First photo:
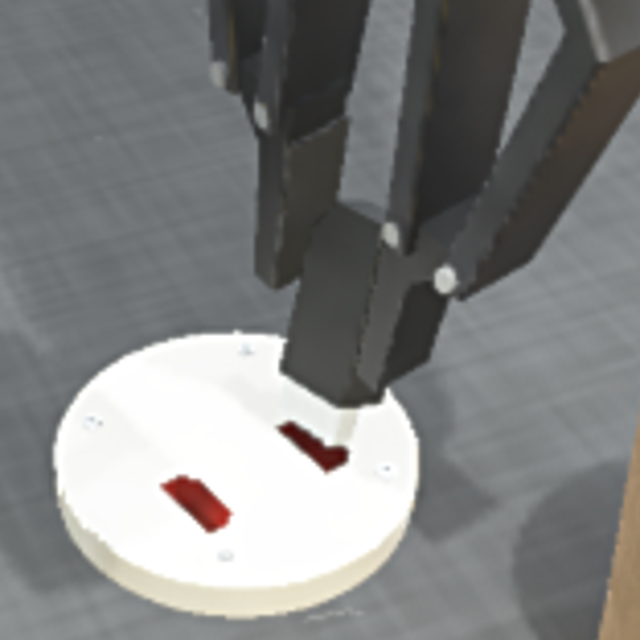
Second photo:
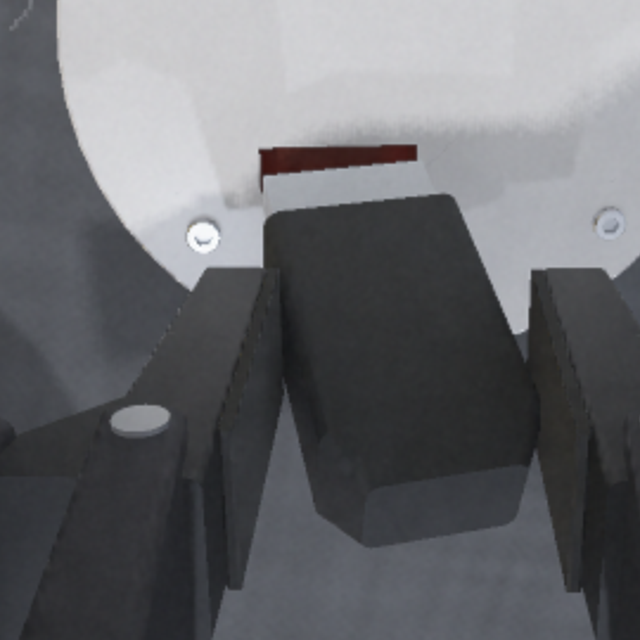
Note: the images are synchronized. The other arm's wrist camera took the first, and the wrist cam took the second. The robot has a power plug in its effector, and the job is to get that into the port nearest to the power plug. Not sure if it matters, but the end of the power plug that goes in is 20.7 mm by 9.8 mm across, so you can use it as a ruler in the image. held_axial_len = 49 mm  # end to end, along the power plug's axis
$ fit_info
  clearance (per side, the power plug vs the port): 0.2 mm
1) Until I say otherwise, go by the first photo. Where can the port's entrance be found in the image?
[316, 442]
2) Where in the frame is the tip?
[318, 426]
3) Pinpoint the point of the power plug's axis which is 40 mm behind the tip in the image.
[366, 256]
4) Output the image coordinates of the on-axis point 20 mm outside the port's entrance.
[324, 375]
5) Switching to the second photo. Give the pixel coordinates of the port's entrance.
[338, 182]
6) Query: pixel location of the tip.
[341, 196]
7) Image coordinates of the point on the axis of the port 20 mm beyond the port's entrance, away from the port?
[350, 241]
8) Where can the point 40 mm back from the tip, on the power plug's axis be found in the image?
[421, 437]
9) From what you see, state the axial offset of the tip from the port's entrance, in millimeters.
5.1 mm
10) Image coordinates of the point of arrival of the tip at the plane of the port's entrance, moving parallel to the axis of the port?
[338, 182]
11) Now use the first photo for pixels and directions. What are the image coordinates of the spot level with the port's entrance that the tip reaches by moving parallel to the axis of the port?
[316, 442]
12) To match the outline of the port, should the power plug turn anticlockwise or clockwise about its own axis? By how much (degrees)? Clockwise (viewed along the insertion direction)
0°
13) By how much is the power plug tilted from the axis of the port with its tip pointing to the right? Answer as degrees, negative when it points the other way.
-8
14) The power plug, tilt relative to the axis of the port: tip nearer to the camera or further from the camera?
nearer
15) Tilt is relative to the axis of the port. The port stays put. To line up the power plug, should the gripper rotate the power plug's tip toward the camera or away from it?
Rotate the tip 20° away from the camera.
